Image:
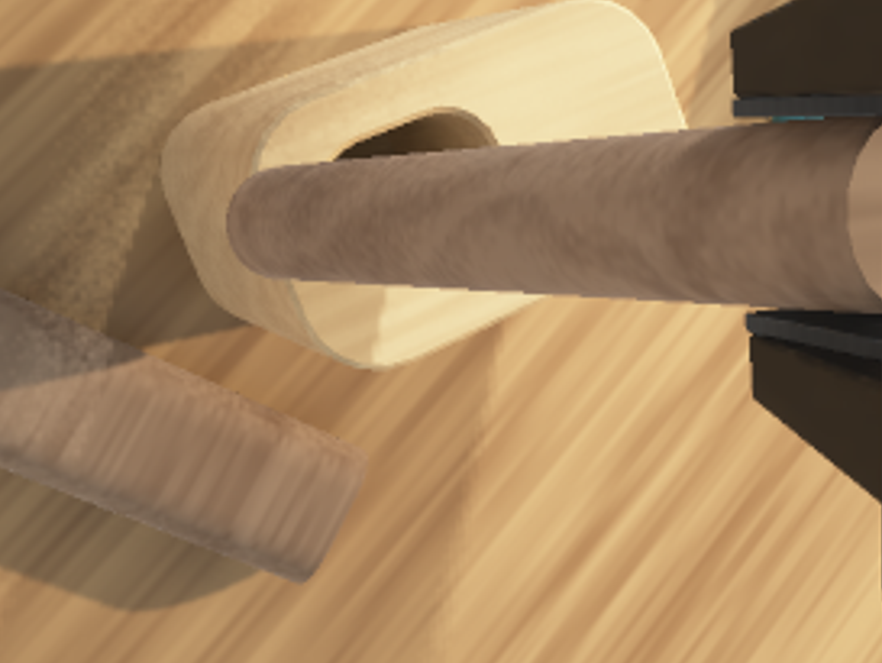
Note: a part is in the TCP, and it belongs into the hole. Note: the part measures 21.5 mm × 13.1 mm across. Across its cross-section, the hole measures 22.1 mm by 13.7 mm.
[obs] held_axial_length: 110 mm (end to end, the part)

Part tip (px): (319, 218)
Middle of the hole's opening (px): (412, 181)
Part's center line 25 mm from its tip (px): (410, 217)
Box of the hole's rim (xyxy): [324, 113, 496, 250]
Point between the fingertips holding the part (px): (803, 208)
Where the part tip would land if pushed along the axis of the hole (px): (311, 217)

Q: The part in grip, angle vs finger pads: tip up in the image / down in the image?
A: Down

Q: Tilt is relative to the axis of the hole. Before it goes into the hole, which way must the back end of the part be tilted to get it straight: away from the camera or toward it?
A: The back end must be tilted 6.9° toward the camera.

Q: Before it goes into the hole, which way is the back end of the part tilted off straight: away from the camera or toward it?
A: The back end is tilted 6.9° away from the camera.

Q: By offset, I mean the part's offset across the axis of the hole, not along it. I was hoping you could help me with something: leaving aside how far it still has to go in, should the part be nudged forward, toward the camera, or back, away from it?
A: back

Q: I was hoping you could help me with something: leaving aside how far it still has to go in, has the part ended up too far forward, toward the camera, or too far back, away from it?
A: forward

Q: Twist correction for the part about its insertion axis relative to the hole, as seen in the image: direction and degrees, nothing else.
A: counterclockwise 17.3°

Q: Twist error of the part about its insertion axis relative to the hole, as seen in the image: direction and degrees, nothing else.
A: clockwise 17.3°

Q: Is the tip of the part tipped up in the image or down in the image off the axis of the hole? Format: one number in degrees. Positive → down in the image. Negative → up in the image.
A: +3.7

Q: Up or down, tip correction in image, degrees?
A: Up 3.7°
